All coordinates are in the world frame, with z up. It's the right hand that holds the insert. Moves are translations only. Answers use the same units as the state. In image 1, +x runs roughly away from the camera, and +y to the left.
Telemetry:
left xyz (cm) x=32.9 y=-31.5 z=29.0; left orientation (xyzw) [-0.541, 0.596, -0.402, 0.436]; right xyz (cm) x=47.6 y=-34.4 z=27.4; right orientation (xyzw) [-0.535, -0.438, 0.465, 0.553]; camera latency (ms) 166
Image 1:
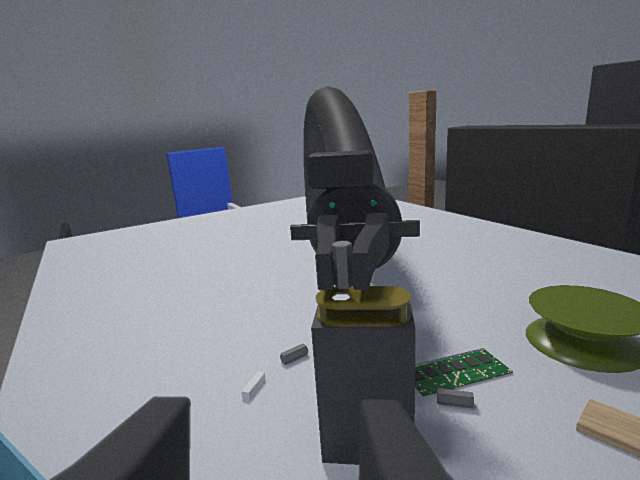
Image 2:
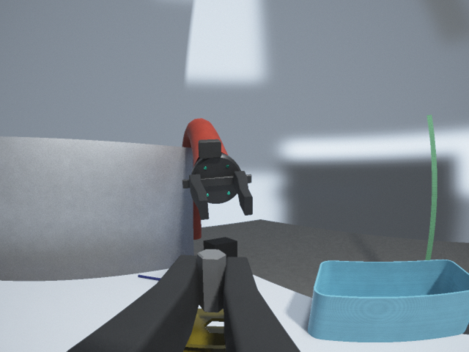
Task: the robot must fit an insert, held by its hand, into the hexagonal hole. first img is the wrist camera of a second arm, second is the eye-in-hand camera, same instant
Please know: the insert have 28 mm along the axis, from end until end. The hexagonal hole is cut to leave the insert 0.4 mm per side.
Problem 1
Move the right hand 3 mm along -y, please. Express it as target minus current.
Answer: x=0.0 y=-0.3 z=0.0
